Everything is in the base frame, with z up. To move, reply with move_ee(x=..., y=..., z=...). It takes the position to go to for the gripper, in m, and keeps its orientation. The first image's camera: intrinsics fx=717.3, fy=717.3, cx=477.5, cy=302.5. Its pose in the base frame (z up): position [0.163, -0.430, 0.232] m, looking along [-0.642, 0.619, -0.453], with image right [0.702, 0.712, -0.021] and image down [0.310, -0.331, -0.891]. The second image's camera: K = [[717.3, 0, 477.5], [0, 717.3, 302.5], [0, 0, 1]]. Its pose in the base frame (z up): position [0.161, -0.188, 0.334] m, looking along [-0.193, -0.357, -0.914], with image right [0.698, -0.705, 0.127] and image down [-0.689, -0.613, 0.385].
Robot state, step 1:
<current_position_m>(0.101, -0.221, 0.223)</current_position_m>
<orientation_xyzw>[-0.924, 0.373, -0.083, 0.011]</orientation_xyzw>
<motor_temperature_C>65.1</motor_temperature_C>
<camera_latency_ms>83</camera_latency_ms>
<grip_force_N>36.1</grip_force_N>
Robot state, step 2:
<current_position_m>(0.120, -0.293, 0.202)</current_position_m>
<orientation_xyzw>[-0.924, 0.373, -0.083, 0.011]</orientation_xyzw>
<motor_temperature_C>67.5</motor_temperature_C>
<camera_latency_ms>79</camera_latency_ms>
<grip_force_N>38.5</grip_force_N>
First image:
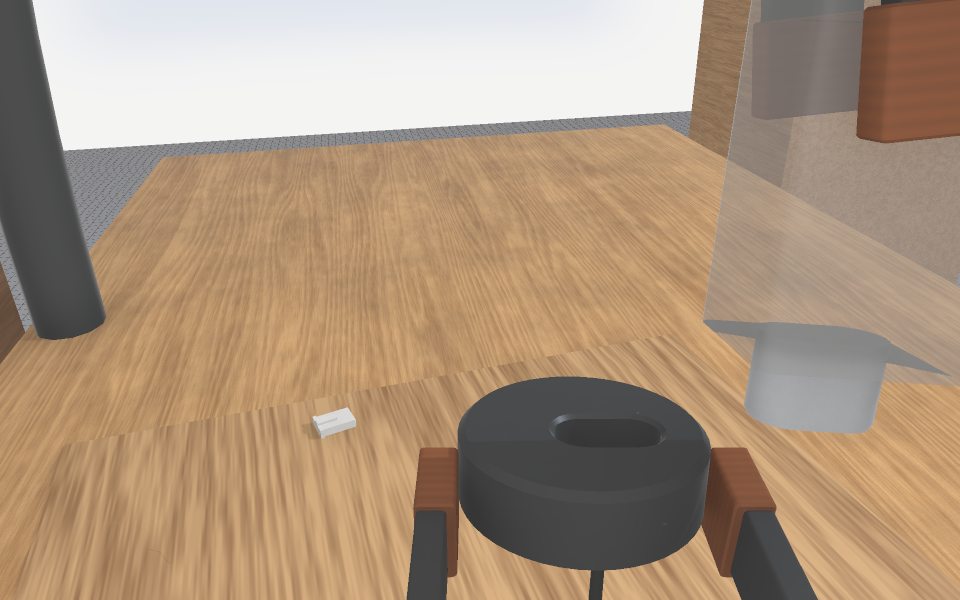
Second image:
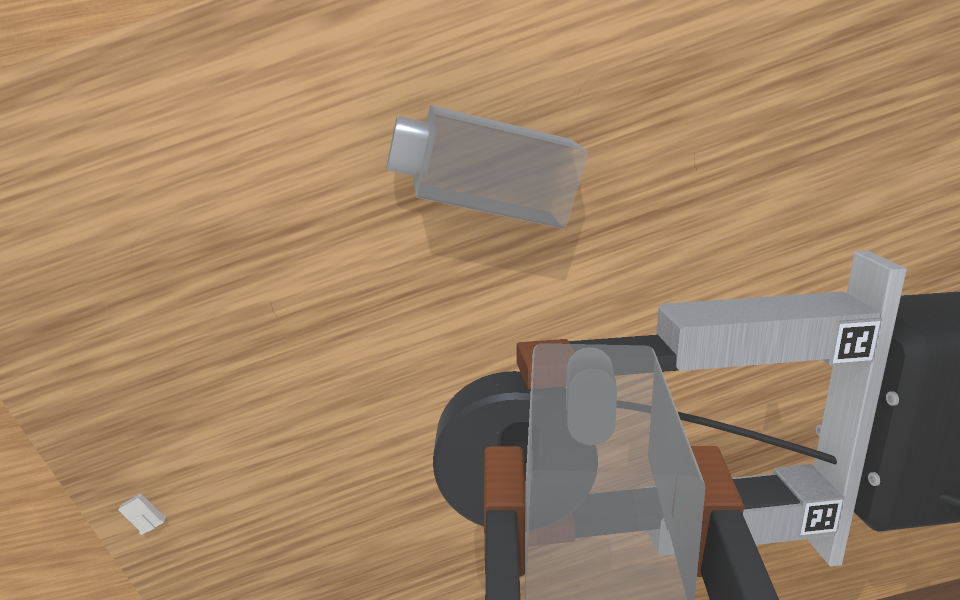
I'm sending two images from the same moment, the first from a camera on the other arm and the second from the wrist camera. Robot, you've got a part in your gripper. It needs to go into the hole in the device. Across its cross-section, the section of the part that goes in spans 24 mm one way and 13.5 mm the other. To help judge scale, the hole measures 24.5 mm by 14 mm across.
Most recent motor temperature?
67.5 C
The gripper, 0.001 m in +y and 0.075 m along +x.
move_ee(x=0.195, y=-0.292, z=0.202)
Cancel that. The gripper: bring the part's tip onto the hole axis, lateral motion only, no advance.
move_ee(x=0.082, y=-0.304, z=0.200)
